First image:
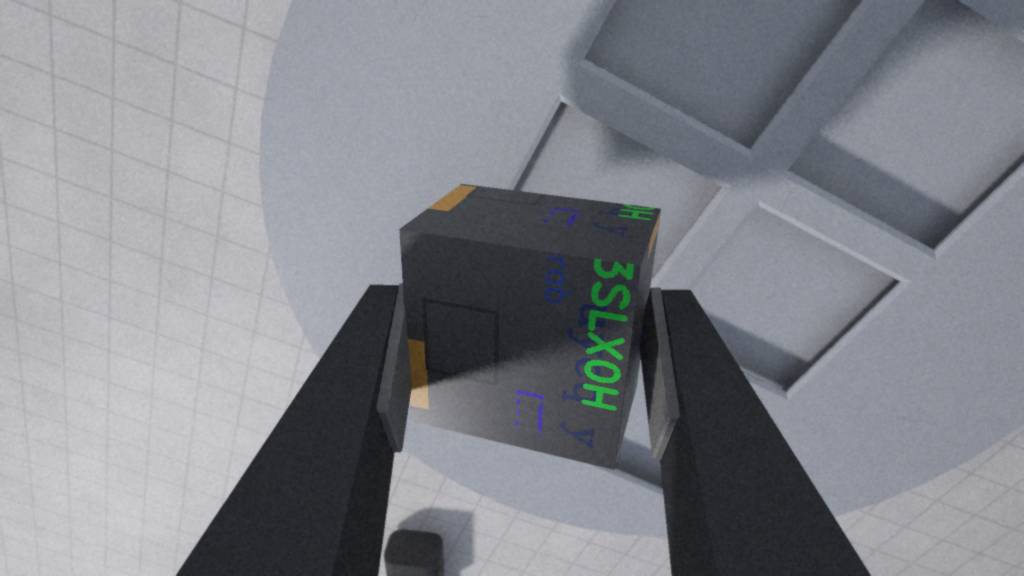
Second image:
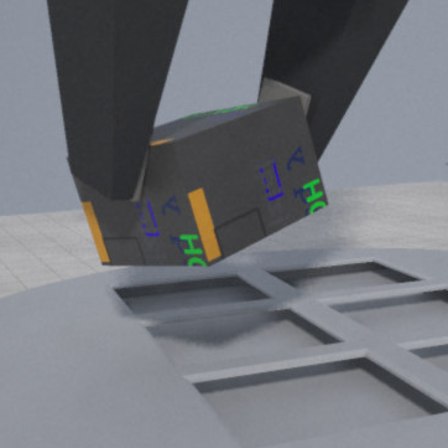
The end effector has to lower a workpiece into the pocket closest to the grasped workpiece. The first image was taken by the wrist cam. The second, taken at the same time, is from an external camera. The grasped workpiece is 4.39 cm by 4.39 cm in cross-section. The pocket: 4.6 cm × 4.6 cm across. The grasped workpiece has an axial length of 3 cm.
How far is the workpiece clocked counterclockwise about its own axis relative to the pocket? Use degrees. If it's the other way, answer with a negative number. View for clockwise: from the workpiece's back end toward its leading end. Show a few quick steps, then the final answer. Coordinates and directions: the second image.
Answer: Across its leading end, its midline runs from (152, 266) to (271, 208)
Matched to the pocket, that would run from (136, 262) to (290, 209)
So it's rolled about 26° counterclockwise
Answer: 26
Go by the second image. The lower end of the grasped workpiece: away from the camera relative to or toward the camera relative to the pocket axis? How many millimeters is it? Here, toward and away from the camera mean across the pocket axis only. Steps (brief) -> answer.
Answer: The second image: leading end at (216, 235), pocket at (240, 330)
The first image: leading end at (551, 287), pocket at (596, 220)
Let g be the gap along the axis, d the offset away from the second image's camera, and s the offset to the right in the second image
s ≈ -5.5 mm
In the second image it looks 25.4 mm out along the axis: 0.96 g + 0.26 d = 25.4
In the first image it looks -10.5 mm across the axis (right is positive): 0.73 d + 0.68 s = -10.5
Solving: g = 29.0 mm, d = -9.3 mm
Answer: toward, 9.3 mm
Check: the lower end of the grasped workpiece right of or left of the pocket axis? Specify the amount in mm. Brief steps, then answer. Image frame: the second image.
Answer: Leading end at (216, 235), pocket at (240, 330)
Gap along the axis ≈ 28.8 mm
Pushed straight in, it lands at (220, 340)
Its miss has a component of 19.9 px left
Scale that way ≈ 3.65 px/mm
Offset = 19.9 / 3.65 = 5.5 mm
Answer: left, 5.5 mm
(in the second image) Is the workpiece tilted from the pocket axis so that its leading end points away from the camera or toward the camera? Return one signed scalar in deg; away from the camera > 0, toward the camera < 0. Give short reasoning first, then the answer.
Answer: If it were straight, the workpiece would be seen about 81° from end-on
It's seen about 78° from end-on
Its back end leans 81 - 78 = 3° toward the camera, so its leading end points away from the camera
Answer: 3
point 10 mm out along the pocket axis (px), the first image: (596, 238)
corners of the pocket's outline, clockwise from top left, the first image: (561, 102), (723, 188), (625, 317), (481, 249)
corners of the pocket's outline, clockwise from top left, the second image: (142, 321), (288, 303), (347, 339), (178, 364)
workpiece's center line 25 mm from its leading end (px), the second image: (189, 144)
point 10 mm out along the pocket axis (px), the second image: (238, 295)
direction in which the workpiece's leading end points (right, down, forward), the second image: [0.24, 0.94, 0.24]
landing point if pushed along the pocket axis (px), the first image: (556, 229)
